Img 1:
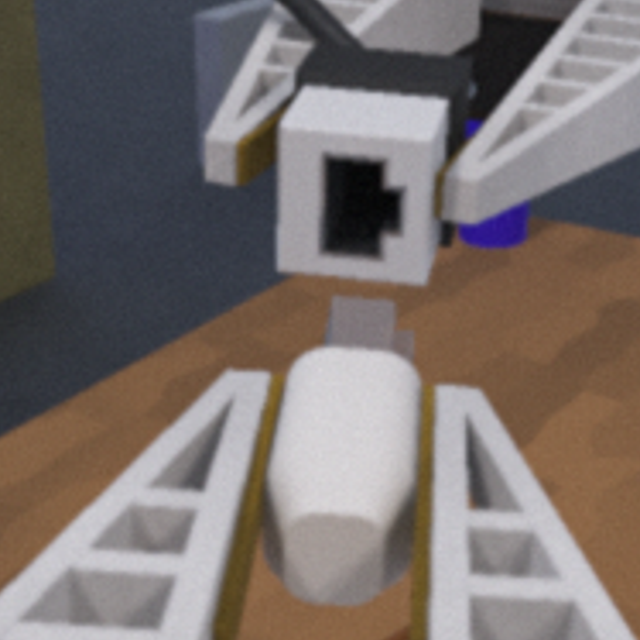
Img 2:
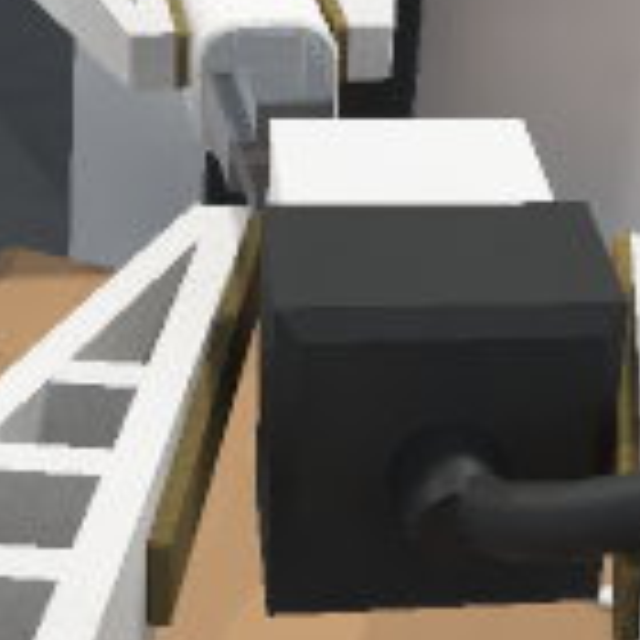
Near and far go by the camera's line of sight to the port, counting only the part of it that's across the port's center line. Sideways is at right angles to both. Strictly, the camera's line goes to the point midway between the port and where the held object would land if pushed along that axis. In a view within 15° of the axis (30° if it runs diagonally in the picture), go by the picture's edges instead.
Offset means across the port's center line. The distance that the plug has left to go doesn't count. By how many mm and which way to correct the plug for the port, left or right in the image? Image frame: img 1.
7 mm left

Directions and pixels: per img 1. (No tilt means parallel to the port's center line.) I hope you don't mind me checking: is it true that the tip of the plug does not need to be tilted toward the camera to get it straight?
No

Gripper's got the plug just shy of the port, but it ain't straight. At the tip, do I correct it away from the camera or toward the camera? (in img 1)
Toward

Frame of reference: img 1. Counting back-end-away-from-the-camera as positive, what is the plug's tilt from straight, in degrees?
-2 degrees

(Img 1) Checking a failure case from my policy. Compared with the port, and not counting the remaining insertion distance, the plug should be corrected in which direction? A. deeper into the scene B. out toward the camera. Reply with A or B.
B

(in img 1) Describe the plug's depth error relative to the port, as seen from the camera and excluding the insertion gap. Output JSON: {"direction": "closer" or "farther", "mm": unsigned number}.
{"direction": "farther", "mm": 4}

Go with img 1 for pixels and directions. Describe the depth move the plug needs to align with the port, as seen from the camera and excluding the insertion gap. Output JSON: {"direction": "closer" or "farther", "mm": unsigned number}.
{"direction": "closer", "mm": 4}

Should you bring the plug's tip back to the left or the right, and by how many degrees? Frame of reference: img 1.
The right, 5°

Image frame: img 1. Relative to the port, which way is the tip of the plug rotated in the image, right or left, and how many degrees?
Left, 5 degrees

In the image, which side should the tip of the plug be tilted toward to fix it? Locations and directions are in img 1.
Right
